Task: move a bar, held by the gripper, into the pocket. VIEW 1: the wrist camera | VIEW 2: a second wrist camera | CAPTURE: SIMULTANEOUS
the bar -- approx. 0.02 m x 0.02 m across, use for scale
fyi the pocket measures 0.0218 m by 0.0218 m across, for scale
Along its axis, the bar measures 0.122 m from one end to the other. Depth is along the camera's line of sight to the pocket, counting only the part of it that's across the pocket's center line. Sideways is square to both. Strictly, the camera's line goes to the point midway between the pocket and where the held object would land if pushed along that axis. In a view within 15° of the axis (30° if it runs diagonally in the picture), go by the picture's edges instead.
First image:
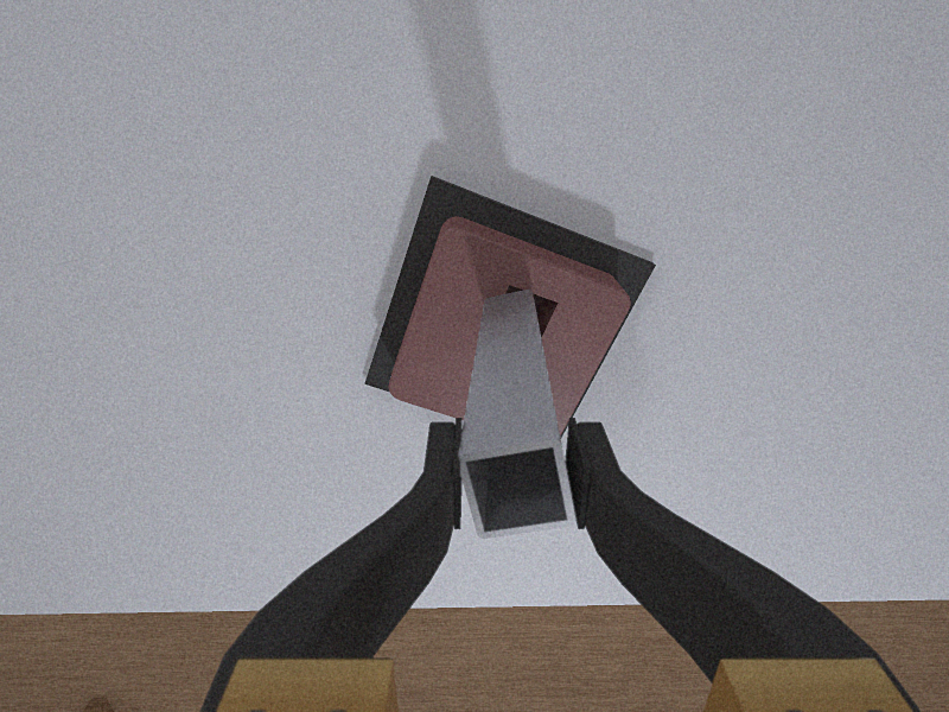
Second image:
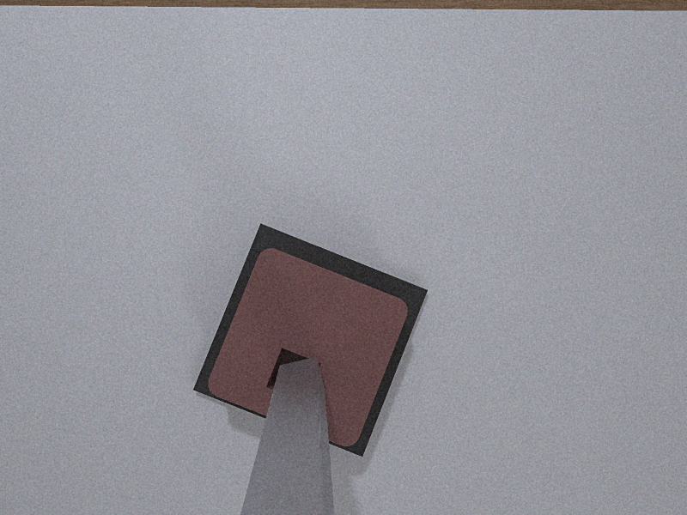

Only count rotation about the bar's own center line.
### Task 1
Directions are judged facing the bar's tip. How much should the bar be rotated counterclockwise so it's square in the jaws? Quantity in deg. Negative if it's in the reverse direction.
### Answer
13
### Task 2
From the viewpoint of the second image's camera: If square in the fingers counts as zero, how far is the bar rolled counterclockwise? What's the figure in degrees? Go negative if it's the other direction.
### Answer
13
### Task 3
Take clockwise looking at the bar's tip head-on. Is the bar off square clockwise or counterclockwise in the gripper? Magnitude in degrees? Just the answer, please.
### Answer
clockwise, 13°
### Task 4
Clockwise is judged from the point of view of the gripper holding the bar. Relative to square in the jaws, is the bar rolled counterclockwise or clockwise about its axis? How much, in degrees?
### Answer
counterclockwise, 13°
